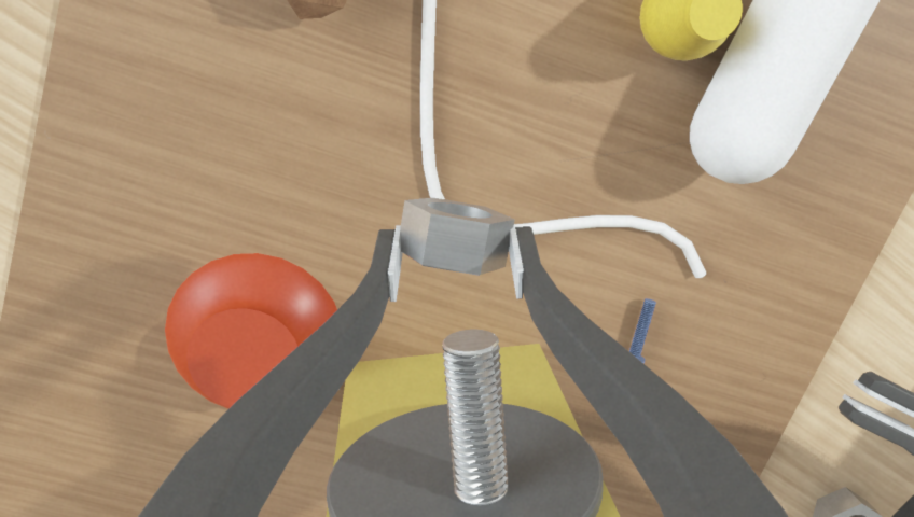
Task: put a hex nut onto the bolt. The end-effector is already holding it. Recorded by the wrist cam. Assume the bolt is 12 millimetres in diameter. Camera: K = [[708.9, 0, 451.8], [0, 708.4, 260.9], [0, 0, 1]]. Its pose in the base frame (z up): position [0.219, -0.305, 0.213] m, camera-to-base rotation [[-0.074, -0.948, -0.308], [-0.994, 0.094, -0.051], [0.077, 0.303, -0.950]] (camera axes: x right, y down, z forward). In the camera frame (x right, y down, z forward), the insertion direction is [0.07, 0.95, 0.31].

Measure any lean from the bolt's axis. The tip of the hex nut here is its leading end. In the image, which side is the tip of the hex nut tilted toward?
Left
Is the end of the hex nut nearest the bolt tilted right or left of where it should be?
left
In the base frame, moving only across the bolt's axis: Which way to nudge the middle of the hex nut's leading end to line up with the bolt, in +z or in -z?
+z
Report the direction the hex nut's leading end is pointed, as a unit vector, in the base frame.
[-0.97, 0.25, 0.05]
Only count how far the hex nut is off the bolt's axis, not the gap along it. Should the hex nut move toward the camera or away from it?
toward
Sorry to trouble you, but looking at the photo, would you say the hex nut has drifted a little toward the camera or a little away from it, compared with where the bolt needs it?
away
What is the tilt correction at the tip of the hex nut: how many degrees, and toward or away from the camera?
3.7° away from the camera
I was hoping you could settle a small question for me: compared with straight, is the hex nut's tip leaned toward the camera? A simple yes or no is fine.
Yes
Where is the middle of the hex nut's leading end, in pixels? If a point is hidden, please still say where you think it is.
[451, 259]
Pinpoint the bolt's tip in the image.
[470, 339]
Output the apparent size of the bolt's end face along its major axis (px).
56 px
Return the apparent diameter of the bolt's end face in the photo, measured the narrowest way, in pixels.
23 px
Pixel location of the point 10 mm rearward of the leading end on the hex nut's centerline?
[459, 210]
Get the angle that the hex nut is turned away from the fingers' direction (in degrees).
102.4°
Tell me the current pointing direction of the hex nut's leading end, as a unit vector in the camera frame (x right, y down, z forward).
[-0.17, 0.96, 0.24]
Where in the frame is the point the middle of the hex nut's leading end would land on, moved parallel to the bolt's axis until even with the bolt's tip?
[457, 333]
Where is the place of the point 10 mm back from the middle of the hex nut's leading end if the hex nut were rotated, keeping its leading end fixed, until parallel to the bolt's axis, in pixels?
[447, 211]
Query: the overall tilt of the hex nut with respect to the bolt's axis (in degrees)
14.6°
